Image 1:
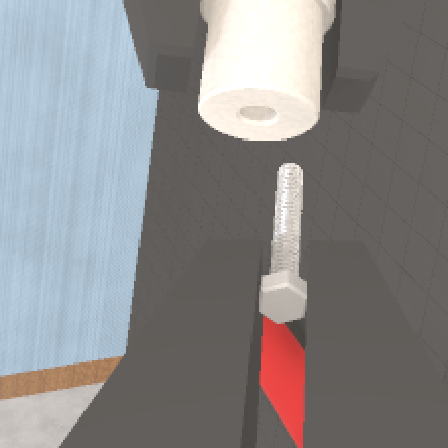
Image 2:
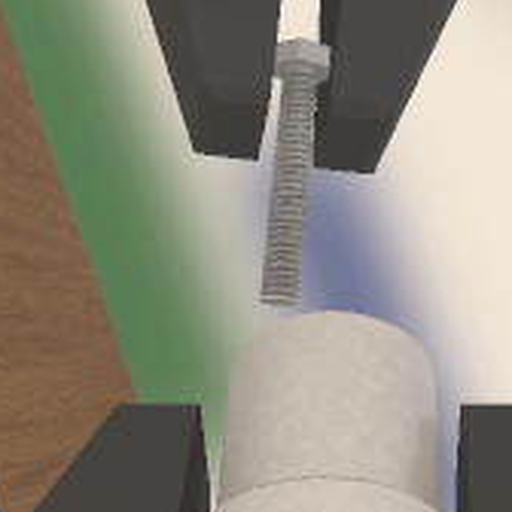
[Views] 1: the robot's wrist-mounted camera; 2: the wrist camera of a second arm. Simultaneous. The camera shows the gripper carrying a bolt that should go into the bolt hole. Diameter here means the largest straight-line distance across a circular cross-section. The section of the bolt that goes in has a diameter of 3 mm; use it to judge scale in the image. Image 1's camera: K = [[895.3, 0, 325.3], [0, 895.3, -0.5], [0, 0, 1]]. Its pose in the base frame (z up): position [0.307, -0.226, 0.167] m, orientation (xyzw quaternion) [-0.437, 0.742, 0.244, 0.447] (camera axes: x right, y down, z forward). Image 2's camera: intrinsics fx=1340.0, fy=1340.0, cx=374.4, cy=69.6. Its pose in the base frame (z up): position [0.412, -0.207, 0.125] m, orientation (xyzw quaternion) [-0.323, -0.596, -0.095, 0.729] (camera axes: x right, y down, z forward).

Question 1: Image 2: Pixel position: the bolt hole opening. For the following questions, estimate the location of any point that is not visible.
(333, 377)
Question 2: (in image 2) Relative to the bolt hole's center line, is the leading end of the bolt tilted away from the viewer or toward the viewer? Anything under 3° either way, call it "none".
Away
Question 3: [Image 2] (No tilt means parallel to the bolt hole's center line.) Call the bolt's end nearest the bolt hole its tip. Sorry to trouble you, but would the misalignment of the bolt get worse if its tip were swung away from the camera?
Yes
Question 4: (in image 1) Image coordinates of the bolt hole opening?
(258, 115)
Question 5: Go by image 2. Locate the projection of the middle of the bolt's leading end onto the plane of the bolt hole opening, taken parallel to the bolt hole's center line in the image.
(272, 374)
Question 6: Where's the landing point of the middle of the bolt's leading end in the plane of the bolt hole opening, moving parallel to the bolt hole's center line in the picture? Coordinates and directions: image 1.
(293, 118)
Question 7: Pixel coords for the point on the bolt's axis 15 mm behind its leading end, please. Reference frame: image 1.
(285, 262)
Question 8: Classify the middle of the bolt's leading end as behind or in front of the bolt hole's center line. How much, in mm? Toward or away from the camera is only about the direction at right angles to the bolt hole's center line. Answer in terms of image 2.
0 mm
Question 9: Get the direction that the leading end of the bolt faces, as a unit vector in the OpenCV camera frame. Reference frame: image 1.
[0.00, -0.43, 0.90]
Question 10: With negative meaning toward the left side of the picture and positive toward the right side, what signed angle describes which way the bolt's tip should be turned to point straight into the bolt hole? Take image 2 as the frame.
+2°
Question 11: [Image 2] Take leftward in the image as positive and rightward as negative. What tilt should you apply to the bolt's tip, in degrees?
-2°
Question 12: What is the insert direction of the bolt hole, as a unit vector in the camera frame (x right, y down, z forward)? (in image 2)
[0.00, 0.60, -0.80]
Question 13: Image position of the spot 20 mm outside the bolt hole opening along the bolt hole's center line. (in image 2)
(338, 189)
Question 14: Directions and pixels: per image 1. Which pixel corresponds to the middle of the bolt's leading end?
(290, 172)
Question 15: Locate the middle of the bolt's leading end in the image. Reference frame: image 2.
(278, 302)
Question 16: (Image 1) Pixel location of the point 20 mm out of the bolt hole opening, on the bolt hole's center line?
(243, 282)
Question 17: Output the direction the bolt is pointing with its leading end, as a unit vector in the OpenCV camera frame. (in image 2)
[-0.07, 0.92, -0.39]
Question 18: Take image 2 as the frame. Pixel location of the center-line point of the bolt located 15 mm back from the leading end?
(296, 117)
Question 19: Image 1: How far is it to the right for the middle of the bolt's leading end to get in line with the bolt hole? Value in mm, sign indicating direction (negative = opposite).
-4
